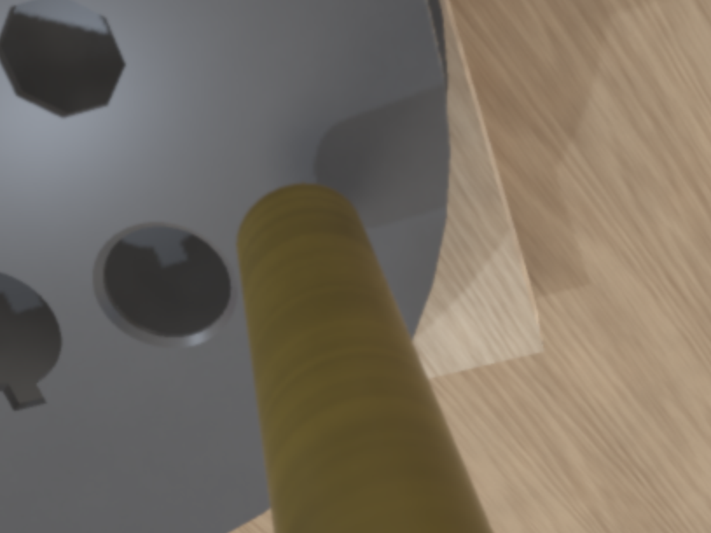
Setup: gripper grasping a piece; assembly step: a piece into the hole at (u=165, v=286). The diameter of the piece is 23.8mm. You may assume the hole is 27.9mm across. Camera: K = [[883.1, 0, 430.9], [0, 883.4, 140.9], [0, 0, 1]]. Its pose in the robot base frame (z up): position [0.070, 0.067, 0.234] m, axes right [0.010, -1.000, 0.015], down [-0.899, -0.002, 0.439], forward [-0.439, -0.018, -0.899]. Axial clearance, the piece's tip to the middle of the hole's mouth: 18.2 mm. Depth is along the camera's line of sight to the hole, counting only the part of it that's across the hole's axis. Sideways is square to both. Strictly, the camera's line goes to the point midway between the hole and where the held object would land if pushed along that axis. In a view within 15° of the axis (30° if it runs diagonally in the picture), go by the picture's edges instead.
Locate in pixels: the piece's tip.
[300, 240]
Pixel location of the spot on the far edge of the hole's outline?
[144, 336]
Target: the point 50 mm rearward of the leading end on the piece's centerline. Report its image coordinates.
[347, 410]
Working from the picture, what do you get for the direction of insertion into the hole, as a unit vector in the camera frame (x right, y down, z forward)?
[0.01, -0.37, 0.93]
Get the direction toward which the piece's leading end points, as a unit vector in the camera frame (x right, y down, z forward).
[-0.26, -0.37, 0.89]
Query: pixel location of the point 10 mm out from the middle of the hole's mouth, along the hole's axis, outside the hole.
[151, 312]
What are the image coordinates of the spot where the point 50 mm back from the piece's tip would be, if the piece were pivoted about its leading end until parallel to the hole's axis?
[247, 415]
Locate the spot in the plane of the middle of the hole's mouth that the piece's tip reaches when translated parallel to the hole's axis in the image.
[313, 199]
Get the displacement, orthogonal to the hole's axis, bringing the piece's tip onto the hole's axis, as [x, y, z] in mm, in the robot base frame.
[-21.3, 33.0, 0.9]
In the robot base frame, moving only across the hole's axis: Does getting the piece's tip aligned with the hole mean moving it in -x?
Yes
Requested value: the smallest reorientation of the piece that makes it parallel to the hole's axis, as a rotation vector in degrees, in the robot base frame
[-15, 0, 1]
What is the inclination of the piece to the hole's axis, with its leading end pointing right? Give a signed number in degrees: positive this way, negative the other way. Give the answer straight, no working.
-14
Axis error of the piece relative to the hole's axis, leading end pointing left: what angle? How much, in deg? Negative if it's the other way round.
14
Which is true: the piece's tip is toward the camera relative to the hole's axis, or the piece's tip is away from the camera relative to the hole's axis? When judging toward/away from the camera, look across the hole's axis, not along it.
Toward
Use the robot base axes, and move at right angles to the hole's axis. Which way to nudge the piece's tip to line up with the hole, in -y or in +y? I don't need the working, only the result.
+y
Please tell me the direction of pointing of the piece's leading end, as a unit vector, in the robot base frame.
[-0.07, 0.24, -0.97]
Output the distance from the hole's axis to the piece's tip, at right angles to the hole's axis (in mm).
39.3 mm
